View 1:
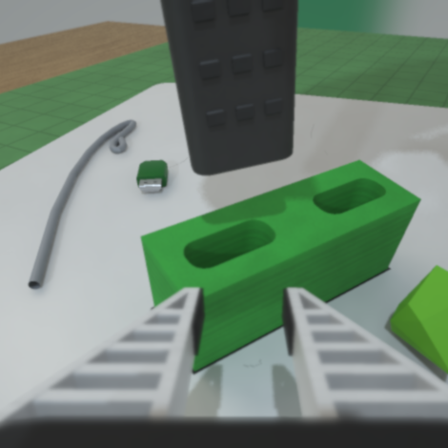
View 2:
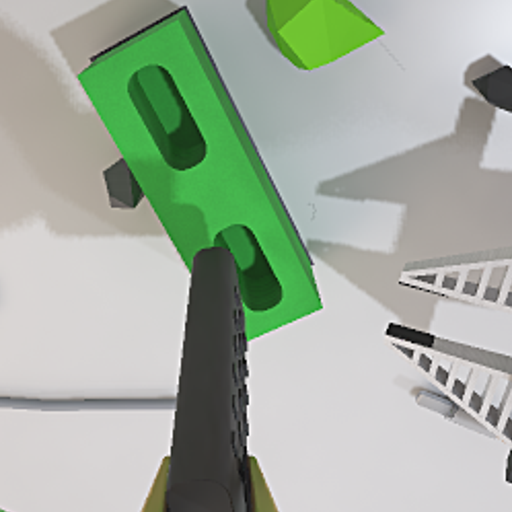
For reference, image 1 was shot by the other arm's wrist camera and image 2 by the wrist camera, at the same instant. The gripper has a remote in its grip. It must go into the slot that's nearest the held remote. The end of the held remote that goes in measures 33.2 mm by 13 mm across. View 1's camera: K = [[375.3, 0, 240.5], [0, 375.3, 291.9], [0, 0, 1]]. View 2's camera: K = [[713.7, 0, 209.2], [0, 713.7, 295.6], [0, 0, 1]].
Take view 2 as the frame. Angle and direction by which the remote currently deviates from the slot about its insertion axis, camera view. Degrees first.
17° clockwise
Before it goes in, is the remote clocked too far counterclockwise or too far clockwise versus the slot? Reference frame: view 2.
clockwise
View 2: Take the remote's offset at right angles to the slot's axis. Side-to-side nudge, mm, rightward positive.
10 mm
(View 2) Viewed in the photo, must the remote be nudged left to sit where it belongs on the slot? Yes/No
No
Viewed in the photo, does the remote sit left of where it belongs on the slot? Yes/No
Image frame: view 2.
Yes
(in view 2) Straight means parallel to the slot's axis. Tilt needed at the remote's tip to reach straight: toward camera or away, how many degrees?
Away, 7°
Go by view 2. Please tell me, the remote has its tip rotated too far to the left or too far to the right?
Too far to the right.
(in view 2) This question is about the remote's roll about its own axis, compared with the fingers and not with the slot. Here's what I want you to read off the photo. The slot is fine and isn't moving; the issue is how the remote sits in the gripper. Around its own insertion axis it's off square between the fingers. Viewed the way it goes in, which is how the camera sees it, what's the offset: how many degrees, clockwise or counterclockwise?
10 degrees counterclockwise
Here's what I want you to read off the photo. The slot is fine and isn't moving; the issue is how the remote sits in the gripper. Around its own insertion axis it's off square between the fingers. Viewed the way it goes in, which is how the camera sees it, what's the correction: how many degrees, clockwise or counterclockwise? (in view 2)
10 degrees clockwise
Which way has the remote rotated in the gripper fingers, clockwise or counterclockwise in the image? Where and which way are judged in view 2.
Counterclockwise
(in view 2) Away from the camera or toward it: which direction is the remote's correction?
Away from the camera.
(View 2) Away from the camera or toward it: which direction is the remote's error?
Toward the camera.
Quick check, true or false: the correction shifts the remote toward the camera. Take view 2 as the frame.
False
